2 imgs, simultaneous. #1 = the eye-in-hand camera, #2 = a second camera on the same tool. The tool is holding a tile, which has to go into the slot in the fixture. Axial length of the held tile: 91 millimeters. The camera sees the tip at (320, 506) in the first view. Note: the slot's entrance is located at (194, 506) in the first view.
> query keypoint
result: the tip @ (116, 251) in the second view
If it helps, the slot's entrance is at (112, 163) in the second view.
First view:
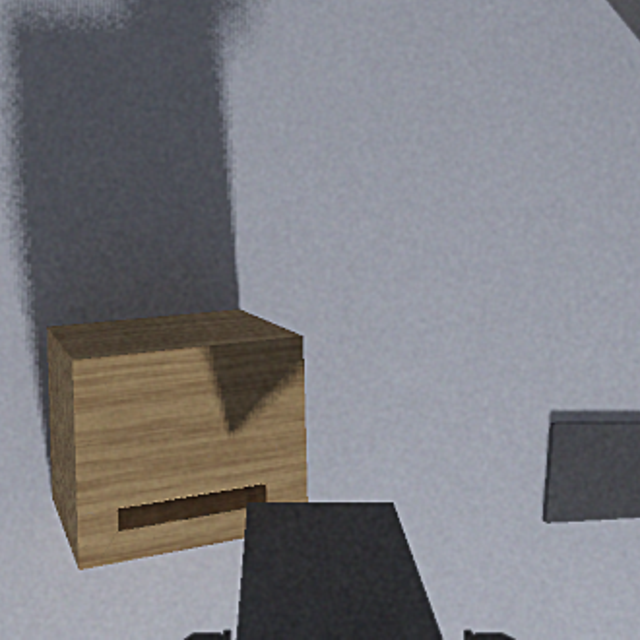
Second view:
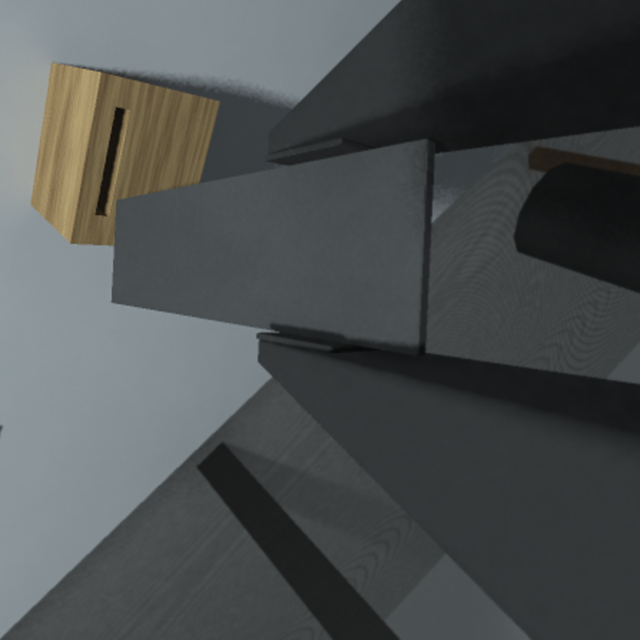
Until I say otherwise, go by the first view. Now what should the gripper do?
Tilt the tile's back end 21° to the right, pivoting on its tip. Move the tile 22.9 mm to the left and 1.2 mm toward the bottom of the picture. Then slide it straight in.
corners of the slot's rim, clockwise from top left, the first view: (117, 509), (266, 483), (266, 503), (118, 530)
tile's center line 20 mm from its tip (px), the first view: (326, 549)
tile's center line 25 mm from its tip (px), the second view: (164, 250)
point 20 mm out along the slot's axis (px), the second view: (143, 180)
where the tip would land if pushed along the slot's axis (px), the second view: (99, 236)
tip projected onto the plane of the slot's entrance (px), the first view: (295, 486)
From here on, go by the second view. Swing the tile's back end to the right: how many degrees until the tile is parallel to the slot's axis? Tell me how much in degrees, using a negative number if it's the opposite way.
-5
